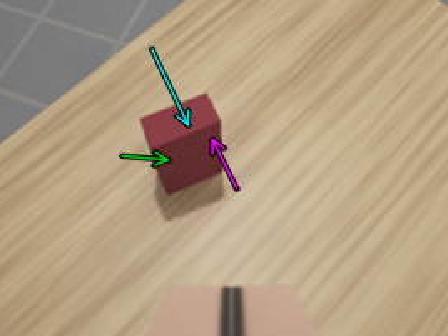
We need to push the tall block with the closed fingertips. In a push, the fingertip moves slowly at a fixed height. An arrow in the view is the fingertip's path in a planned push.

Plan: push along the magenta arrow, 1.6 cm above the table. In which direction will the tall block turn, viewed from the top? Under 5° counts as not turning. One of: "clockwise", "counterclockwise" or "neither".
counterclockwise

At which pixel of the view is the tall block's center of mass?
(185, 148)

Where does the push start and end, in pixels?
From (237, 189) to (212, 139)
